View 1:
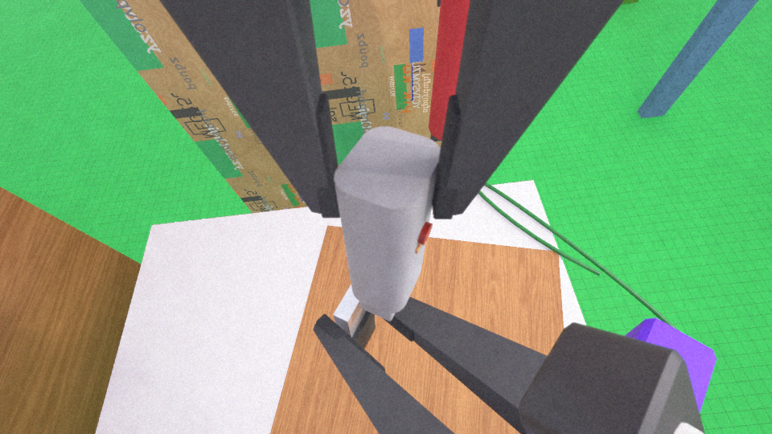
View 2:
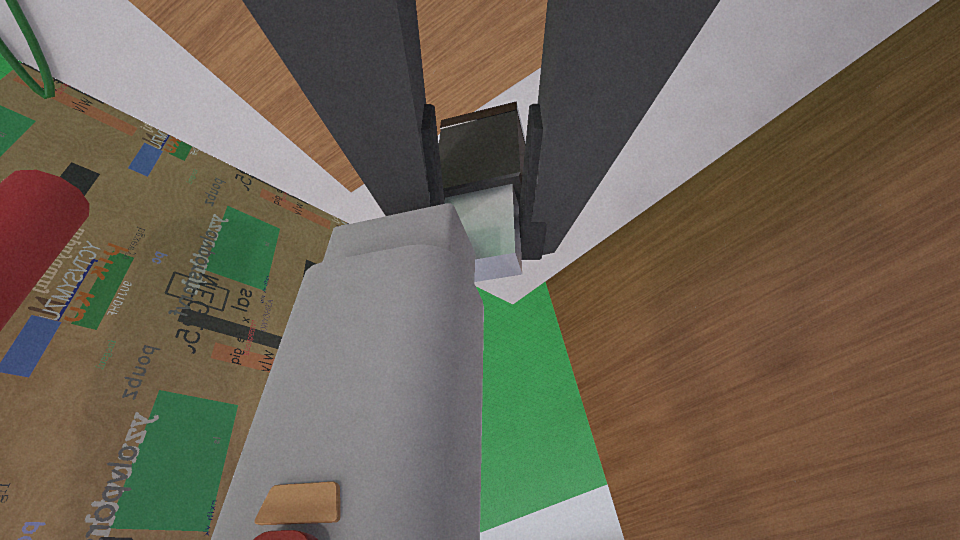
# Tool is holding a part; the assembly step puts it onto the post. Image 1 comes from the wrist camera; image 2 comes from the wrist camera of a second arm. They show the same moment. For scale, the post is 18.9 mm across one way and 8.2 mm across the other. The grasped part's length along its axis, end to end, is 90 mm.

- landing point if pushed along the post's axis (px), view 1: (387, 291)

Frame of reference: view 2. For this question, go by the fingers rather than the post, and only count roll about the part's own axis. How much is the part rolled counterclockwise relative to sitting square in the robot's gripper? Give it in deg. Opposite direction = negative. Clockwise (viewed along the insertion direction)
-25

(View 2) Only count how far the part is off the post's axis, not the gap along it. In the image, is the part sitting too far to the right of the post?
No

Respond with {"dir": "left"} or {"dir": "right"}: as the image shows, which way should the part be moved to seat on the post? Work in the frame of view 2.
{"dir": "right"}
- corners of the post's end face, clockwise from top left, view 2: (437, 265), (515, 252), (522, 274), (448, 286)
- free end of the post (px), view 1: (349, 301)

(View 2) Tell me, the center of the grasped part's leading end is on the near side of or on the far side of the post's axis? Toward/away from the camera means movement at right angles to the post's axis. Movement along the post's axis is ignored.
near side
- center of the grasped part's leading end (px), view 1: (387, 291)
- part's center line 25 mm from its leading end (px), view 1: (387, 267)
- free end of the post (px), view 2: (480, 270)
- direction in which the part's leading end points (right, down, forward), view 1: [0.00, 0.60, 0.80]

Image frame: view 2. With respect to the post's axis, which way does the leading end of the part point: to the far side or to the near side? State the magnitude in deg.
0°
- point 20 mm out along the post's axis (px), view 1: (346, 283)
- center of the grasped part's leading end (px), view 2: (406, 241)
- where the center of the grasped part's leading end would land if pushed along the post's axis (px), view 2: (406, 239)
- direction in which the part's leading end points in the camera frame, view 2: [0.02, -0.77, 0.64]
